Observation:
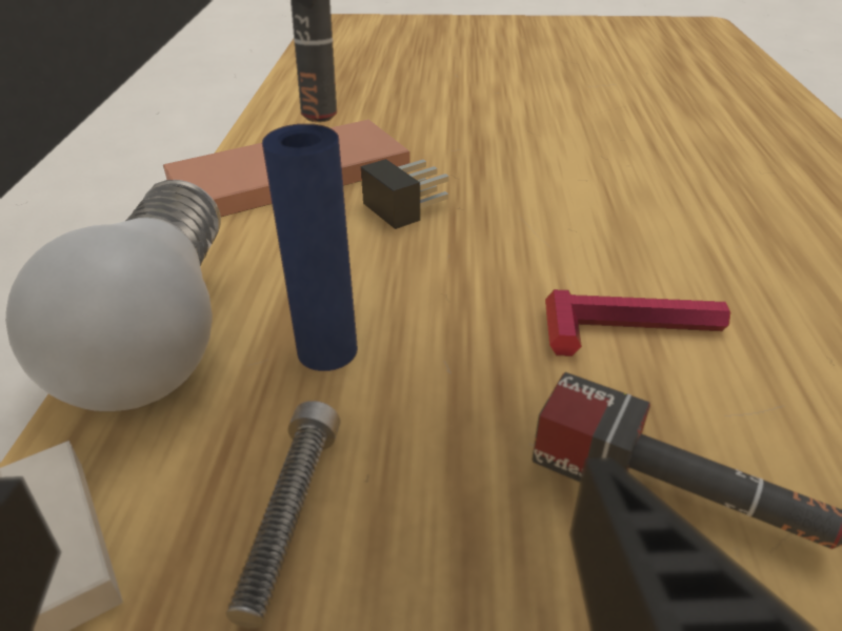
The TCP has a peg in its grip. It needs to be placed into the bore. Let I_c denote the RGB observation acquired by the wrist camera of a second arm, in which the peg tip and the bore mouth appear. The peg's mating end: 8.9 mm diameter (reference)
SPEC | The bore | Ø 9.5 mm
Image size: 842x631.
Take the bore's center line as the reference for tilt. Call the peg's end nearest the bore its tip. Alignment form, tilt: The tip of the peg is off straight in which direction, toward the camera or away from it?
The tip is off straight by 5° toward the camera.
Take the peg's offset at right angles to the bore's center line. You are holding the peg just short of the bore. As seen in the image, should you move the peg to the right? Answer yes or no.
No
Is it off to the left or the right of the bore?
right
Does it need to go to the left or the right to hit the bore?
left
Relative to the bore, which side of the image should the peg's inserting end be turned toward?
Right
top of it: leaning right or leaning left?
right
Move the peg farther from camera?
No
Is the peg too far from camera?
Yes
